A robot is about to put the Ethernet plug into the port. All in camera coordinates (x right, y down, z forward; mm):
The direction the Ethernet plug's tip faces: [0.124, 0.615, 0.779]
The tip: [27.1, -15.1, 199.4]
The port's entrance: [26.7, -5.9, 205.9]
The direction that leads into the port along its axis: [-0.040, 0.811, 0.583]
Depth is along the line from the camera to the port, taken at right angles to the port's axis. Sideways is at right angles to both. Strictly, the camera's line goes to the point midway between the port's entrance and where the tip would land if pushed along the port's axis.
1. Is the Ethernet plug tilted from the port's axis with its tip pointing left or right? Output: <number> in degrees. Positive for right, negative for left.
6

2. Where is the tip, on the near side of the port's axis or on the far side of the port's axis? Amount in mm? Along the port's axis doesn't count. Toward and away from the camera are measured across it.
0.0 mm

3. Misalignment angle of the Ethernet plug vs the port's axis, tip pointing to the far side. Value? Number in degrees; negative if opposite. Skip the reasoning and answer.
17
